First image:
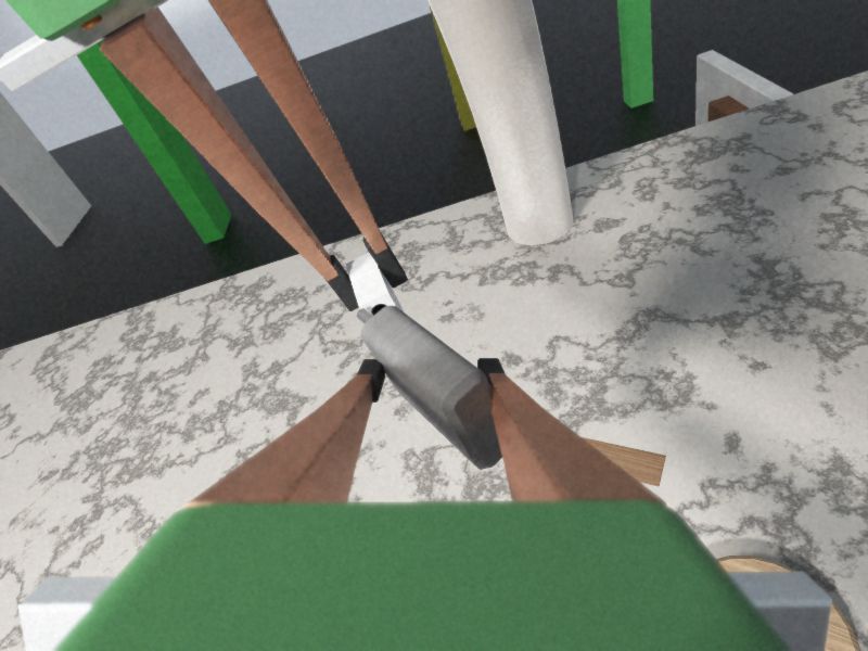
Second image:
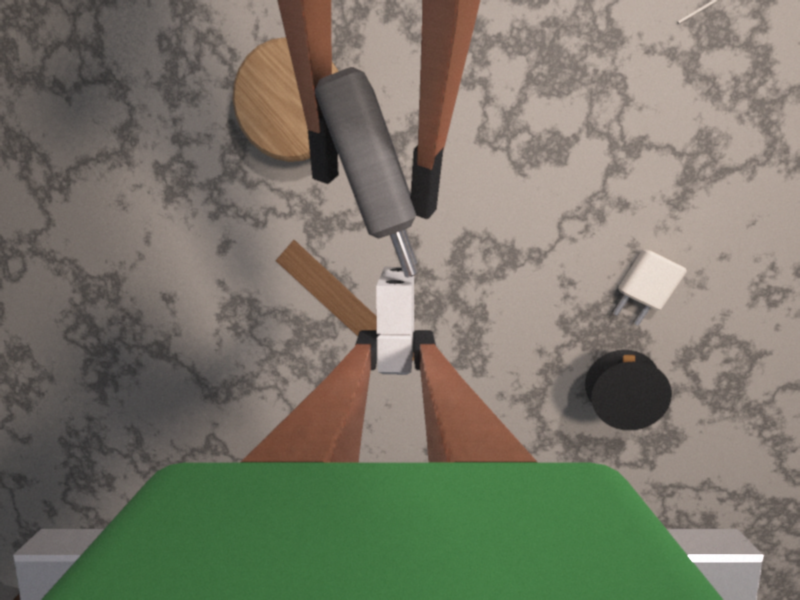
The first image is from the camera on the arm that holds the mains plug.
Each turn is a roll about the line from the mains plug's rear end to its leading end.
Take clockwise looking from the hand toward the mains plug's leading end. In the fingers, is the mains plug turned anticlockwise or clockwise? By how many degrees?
anticlockwise, 24 deg
